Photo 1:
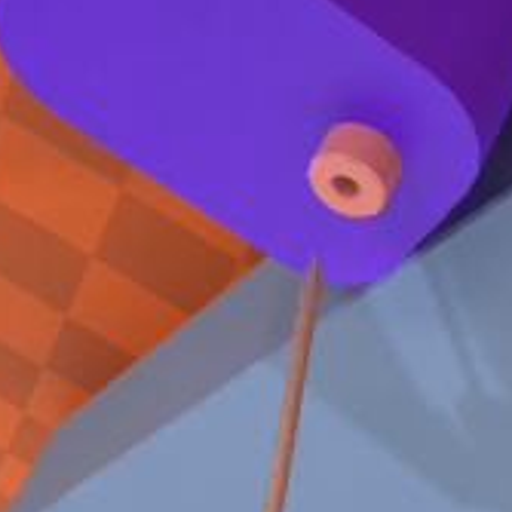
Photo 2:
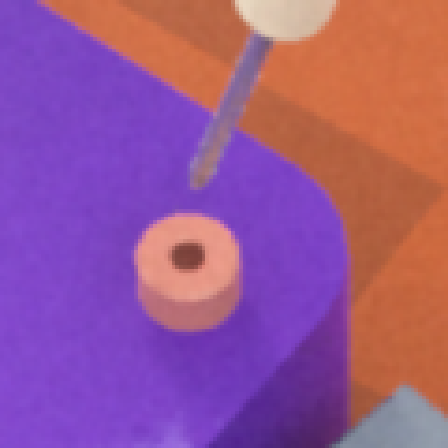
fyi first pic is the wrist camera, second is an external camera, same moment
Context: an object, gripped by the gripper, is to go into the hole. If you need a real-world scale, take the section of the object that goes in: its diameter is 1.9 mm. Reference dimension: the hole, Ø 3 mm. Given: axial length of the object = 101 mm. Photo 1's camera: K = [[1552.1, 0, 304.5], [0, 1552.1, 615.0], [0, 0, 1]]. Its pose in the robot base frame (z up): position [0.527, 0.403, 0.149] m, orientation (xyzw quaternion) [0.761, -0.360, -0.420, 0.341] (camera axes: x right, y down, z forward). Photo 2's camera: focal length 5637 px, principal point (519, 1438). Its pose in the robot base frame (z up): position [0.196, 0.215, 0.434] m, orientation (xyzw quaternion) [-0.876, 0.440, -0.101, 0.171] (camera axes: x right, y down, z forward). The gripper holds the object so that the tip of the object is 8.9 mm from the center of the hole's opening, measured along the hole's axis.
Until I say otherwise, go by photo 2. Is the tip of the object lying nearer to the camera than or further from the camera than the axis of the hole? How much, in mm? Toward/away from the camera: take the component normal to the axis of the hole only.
0 mm
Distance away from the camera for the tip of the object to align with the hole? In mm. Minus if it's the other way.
0
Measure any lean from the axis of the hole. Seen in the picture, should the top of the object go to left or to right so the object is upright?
left
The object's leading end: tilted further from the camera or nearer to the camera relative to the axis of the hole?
Further
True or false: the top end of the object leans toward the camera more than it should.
True
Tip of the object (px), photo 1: (317, 252)
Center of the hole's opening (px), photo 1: (345, 188)
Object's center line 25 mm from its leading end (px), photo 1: (276, 489)
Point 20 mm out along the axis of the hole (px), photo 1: (265, 336)
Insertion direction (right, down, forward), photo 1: [0.39, -0.82, 0.42]
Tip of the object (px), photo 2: (194, 187)
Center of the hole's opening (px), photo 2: (187, 254)
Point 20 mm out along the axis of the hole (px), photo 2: (180, 106)
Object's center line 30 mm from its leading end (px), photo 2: (259, 44)
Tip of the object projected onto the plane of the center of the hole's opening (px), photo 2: (197, 252)
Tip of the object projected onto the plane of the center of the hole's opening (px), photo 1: (351, 188)
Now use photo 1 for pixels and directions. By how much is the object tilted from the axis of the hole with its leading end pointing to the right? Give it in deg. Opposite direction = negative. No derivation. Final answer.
-17
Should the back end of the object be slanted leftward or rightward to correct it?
It should be slanted leftward.
